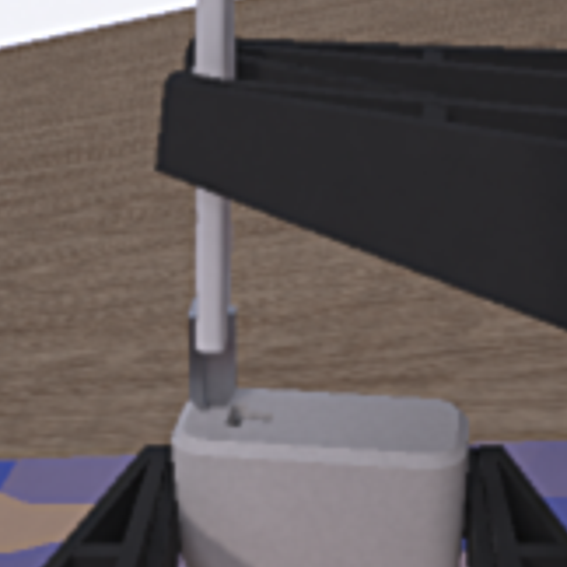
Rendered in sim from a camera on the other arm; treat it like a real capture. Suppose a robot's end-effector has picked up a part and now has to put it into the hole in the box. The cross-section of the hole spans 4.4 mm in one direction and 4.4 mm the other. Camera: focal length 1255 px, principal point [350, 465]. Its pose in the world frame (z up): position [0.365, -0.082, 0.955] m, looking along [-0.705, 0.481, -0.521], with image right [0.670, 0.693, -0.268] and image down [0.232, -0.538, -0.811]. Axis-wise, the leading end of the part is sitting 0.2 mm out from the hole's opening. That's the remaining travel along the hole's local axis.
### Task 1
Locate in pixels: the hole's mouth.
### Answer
[250, 415]
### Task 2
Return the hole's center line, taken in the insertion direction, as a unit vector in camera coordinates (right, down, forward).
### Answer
[0.00, 0.84, 0.54]
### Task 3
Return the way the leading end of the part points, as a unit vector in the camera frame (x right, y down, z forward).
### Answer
[-0.07, 0.82, 0.57]
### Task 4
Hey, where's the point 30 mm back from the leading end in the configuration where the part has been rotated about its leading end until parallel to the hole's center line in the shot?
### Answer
[193, 107]
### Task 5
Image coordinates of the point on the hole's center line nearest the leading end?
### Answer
[250, 414]
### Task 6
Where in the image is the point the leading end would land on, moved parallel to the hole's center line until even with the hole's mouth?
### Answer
[213, 407]
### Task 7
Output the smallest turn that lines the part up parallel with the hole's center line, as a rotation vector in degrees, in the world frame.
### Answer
[1, -4, 1]
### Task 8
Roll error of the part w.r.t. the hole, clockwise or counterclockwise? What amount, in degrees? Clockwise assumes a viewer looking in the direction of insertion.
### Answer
Hard to tell from this view: probably between 23 degrees clockwise and 16 degrees counterclockwise. A closer look or another angle would help.
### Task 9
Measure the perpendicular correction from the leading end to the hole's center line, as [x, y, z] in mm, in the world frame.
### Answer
[3.8, 1.5, -1.0]
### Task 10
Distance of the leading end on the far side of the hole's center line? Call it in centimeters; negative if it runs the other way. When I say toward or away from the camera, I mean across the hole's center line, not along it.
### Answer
0.21
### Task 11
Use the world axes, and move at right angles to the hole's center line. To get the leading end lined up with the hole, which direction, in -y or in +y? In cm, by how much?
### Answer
+y, 0.15 cm
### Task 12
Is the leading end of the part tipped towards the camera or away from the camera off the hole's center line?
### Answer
away
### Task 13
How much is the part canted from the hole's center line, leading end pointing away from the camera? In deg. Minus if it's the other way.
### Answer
2
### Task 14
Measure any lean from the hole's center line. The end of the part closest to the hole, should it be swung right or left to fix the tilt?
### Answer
It should be swung right.
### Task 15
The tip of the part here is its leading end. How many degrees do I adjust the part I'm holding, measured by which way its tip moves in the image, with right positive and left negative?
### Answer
4°
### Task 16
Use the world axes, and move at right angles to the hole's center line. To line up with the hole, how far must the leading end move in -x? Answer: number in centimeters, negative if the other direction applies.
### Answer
-0.38
